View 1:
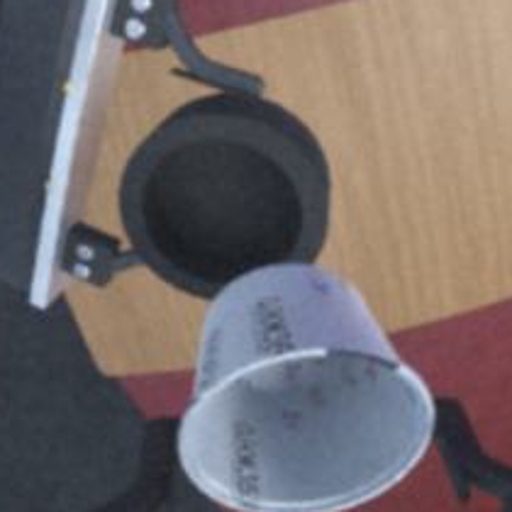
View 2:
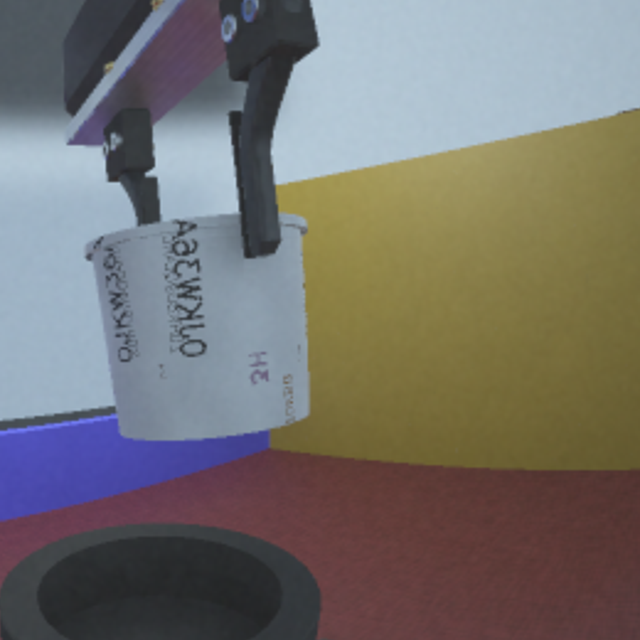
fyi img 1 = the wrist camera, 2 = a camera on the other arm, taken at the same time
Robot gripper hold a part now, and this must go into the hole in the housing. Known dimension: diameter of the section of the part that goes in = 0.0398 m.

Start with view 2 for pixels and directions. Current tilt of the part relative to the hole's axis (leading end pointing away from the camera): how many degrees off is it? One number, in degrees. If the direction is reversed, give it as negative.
-10
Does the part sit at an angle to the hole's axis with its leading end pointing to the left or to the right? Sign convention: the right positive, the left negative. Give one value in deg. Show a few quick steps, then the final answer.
Leading end at (214, 423)
30 mm back along its center line: (200, 283)
If it were straight, that would be at (215, 282)
The difference has a component of 14.2 px to the left
At about 4.78 px/mm, that's 14.2 / 4.78 = 3.0 mm
Its back end leans asin(3.0 / 30) = 6° that way, so its leading end points to the right
Final answer: 6
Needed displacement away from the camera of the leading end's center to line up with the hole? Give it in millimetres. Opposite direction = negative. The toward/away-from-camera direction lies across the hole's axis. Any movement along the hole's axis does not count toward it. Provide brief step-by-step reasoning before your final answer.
View 2: leading end at (214, 423), hole at (159, 589)
View 1: leading end at (286, 332), hole at (220, 215)
Let g be the gap along the axis, d the offset away from view 2's camera, and s the offset to the right in view 2
s ≈ 9.7 mm
In view 2 it looks 35.1 mm out along the axis: 0.84 g + 0.54 d - 0.03 s = 35.1
In view 1 it looks 26.4 mm across the axis (right is positive): 1.0 d - 0.03 s = 26.4
Solving: g = 25.0 mm, d = 26.7 mm
Final answer: -26.7
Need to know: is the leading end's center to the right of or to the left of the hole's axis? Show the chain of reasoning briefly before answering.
Leading end at (214, 423), hole at (159, 589)
Gap along the axis ≈ 24.9 mm
Pushed straight in, it lands at (211, 526)
Its miss has a component of 48.7 px to the right
Scale that way ≈ 5.02 px/mm
Offset = 48.7 / 5.02 = 9.7 mm
Final answer: Right
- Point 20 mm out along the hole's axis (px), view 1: (204, 249)
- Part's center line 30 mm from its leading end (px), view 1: (302, 412)
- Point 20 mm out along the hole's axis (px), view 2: (161, 495)
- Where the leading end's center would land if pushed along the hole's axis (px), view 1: (294, 281)
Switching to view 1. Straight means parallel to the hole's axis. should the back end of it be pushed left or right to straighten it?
left
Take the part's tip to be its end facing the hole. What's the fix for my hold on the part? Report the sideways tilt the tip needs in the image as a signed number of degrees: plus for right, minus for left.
11°
